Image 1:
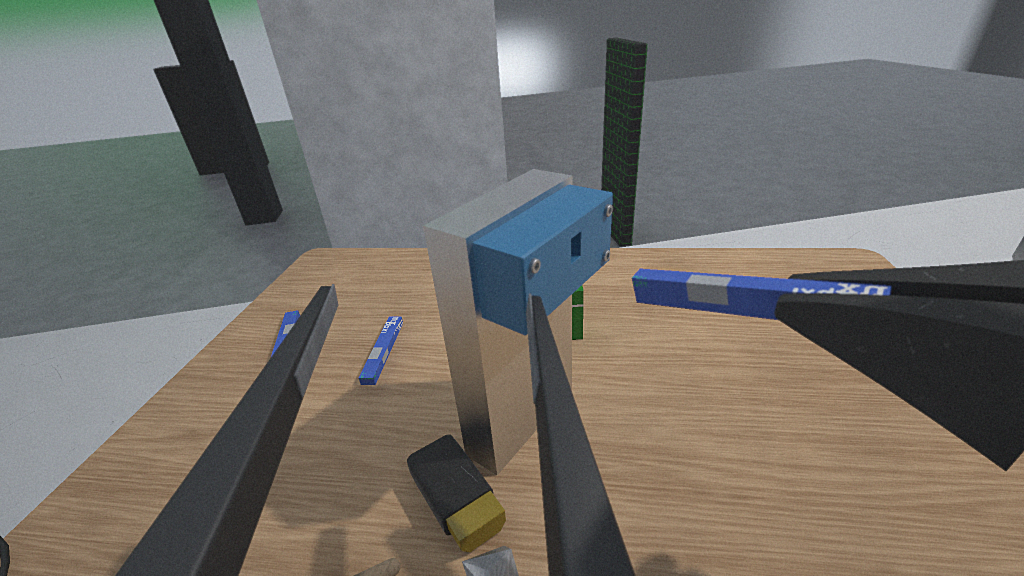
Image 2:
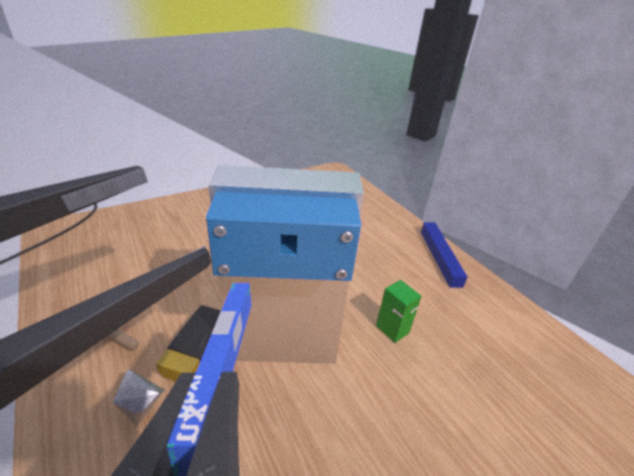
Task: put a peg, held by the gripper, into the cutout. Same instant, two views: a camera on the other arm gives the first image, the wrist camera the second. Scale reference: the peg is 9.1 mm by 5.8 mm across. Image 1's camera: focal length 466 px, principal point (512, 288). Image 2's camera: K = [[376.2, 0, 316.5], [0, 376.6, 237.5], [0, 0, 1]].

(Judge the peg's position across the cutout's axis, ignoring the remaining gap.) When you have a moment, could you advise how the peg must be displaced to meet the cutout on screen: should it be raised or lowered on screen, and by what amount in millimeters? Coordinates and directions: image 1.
Raised, 6.6 mm
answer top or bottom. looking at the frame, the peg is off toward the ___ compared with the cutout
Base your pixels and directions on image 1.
bottom
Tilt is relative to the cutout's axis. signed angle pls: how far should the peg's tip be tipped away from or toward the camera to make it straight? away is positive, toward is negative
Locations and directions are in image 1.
-9°
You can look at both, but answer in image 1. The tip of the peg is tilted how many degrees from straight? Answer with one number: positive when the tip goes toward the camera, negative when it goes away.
-9°
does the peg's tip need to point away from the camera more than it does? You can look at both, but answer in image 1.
no
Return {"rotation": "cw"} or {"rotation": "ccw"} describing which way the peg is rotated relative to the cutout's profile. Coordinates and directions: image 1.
{"rotation": "ccw"}
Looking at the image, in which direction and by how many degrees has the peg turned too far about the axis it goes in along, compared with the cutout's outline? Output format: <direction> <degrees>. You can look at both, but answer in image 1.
counterclockwise 4
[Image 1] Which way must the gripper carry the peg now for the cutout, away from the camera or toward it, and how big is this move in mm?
Away from the camera, 13.3 mm.
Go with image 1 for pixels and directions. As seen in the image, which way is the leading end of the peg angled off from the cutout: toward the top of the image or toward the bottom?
bottom
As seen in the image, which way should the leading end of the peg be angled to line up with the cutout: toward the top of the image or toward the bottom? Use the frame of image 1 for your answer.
top
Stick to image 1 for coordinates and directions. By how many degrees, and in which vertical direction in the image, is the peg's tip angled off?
10° down
